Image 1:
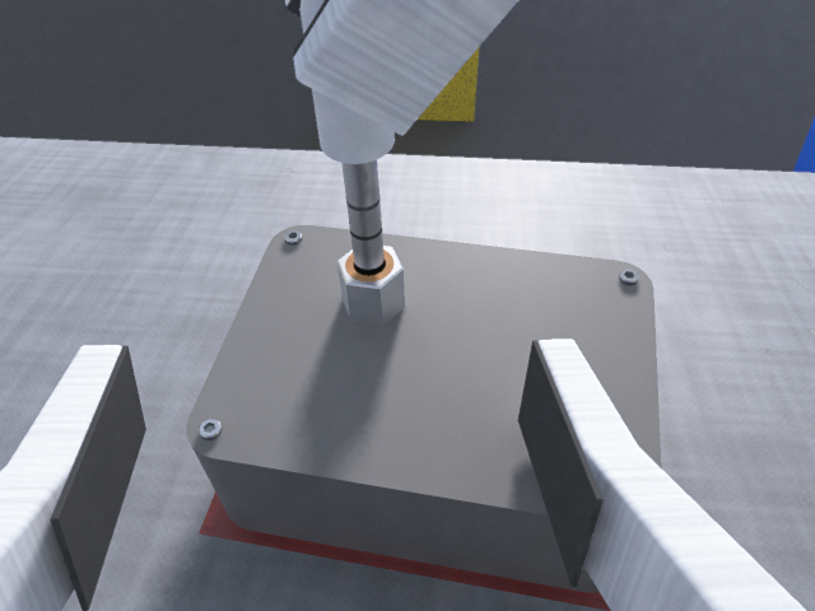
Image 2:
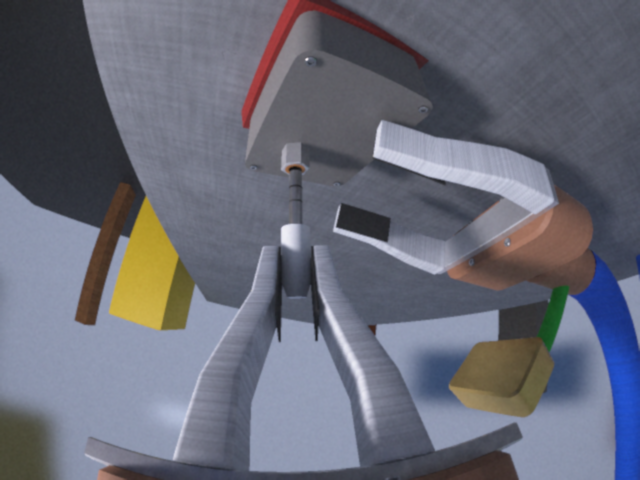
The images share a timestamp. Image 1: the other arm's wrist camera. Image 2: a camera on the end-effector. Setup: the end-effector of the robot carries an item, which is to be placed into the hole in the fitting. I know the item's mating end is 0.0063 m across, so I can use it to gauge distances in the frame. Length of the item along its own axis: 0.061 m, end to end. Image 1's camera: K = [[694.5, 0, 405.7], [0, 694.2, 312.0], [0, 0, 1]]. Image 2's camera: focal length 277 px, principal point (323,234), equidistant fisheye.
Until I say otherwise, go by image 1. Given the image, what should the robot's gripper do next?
It's lined up and straight, so slide it straight in.

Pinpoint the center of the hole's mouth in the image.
(369,264)

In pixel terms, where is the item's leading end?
(369,261)

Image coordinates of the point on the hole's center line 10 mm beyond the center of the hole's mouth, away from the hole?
(366,228)

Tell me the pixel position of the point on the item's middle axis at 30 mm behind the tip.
(357,140)

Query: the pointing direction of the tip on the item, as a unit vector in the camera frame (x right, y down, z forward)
[0.03, 0.64, 0.77]

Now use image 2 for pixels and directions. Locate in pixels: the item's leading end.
(295,171)

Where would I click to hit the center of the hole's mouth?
(295,169)

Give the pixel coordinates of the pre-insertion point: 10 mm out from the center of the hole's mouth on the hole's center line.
(295,187)

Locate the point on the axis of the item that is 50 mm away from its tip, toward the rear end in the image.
(296,272)

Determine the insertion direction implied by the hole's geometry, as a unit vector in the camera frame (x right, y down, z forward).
[-0.03, -0.95, 0.31]

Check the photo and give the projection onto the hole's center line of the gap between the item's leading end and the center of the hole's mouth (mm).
1.1 mm

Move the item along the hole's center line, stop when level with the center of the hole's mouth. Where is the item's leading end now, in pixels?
(295,169)

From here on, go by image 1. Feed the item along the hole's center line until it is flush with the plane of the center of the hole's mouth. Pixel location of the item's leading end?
(369,265)
